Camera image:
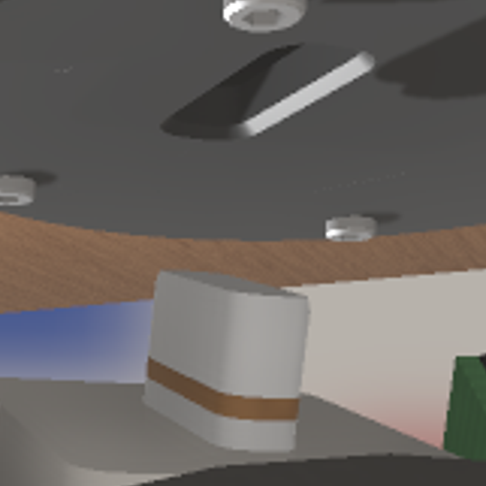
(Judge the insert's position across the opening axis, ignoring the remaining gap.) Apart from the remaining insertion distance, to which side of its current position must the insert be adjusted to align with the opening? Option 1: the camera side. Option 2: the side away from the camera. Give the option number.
1
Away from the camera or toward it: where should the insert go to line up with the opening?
Toward it
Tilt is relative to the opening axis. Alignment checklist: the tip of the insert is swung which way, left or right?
right
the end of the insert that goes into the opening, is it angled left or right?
right
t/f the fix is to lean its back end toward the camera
true
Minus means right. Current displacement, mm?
3 mm
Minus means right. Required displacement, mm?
-3 mm
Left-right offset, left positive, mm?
3 mm
